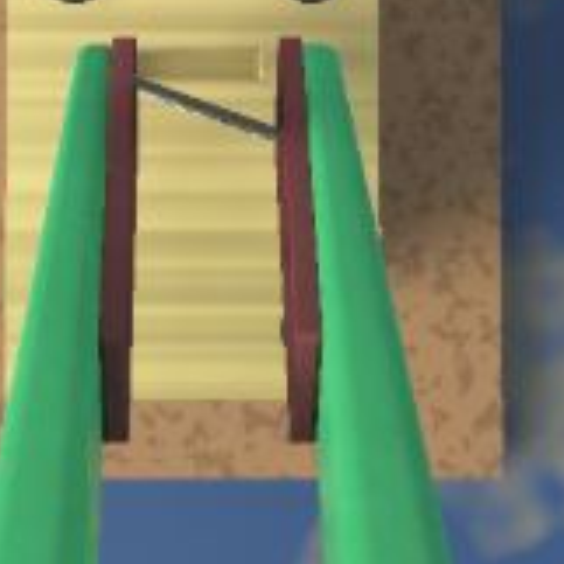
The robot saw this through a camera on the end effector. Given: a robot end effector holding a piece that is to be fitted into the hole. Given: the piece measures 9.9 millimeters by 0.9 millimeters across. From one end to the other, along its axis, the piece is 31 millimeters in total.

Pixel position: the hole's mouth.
(189,64)

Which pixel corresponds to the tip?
(209,112)

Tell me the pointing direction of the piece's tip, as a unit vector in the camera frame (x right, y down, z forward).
[0.02, 0.05, 1.00]

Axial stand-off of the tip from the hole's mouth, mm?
Hard to tell when looking along the axis: probably 0 to 10 mm. A side view would settle it.

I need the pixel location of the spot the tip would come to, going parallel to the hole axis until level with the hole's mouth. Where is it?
(208,111)

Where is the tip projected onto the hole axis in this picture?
(189,63)

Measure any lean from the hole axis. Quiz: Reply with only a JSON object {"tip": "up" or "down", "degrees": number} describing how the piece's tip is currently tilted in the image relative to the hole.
{"tip": "down", "degrees": 2}

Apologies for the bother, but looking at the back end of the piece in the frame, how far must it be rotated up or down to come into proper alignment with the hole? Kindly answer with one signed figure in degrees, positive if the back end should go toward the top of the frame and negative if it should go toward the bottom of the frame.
-2°

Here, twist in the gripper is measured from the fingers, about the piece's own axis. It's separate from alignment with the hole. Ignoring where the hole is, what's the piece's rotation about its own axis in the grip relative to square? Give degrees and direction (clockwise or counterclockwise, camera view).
20° clockwise

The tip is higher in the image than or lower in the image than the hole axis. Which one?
Lower

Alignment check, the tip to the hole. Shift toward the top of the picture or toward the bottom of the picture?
Up

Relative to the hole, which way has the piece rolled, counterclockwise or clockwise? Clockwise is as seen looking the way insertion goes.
Clockwise
